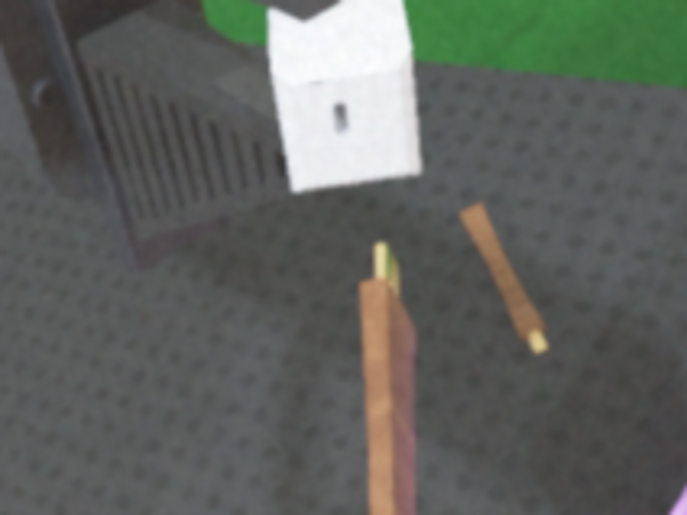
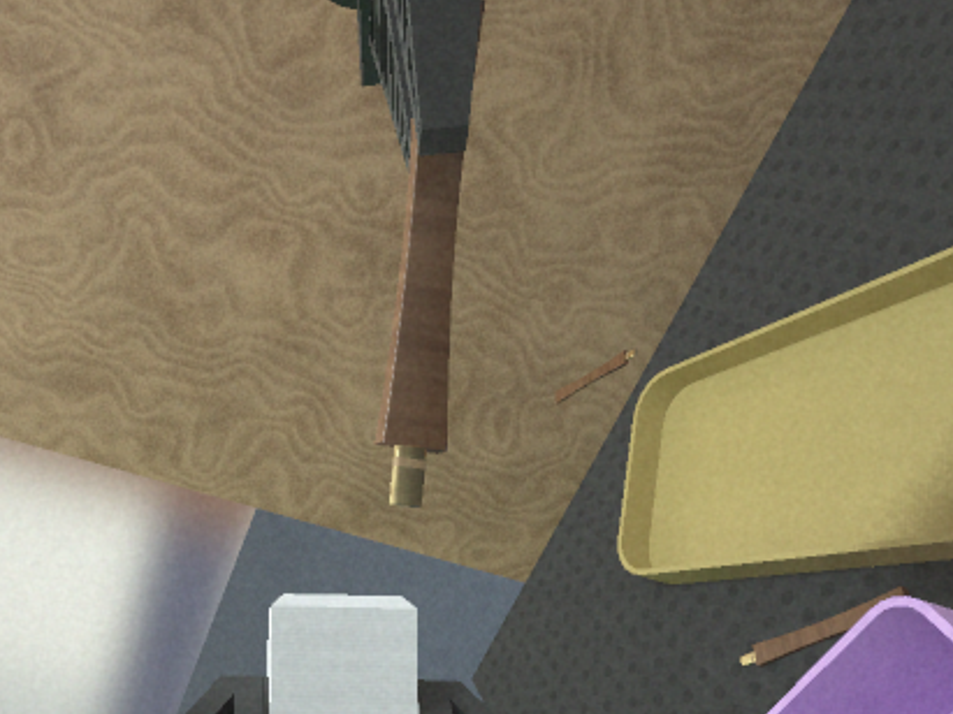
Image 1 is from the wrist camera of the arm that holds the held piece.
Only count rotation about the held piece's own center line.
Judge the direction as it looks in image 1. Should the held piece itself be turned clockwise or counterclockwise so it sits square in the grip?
clockwise

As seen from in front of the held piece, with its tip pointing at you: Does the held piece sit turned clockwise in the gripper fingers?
yes

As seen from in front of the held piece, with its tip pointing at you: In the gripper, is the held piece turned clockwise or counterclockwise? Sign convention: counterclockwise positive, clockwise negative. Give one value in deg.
-24
